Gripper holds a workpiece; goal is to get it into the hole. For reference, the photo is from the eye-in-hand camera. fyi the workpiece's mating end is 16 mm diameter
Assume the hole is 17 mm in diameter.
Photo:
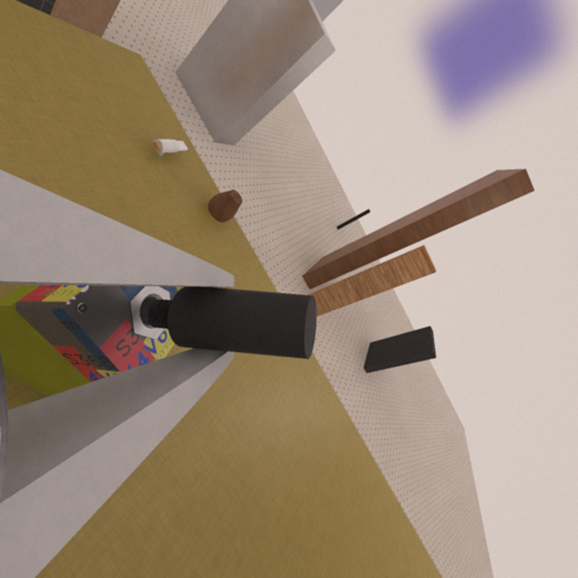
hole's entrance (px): [153, 311]
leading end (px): [156, 313]
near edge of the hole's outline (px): [142, 310]
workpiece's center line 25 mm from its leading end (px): [196, 316]
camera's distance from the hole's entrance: 17.7 cm
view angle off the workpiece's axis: 49°
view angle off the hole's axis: 48°
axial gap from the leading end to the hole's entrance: 8.7 mm
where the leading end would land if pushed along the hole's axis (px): [143, 312]
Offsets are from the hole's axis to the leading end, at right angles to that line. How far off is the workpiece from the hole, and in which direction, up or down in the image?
1.2 mm down
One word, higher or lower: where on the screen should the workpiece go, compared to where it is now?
higher
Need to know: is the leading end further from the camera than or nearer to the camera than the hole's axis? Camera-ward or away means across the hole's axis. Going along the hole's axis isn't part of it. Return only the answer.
nearer
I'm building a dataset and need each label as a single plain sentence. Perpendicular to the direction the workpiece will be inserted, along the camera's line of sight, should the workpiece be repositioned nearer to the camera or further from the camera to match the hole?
It should be repositioned further from the camera.
